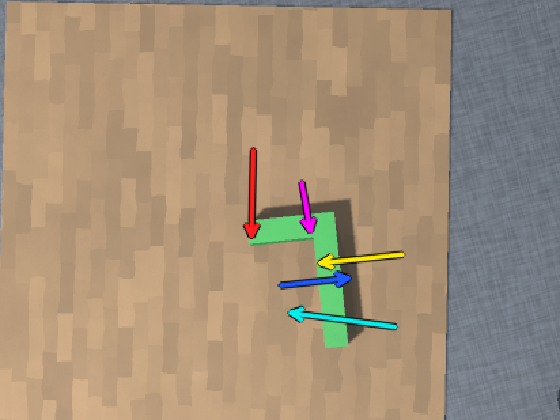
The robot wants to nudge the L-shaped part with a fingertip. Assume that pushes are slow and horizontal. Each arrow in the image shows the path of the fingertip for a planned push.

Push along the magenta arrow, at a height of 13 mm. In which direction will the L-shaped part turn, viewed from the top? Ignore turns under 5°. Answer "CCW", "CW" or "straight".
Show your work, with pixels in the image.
The push goes from [301, 182] to [310, 230].
In the image, it goes mostly down.
The center of mass is at [313, 263].
The push's line passes through the center of mass.
Pushing down, through the center of mass, slides it with almost no turn.
Answer: straight
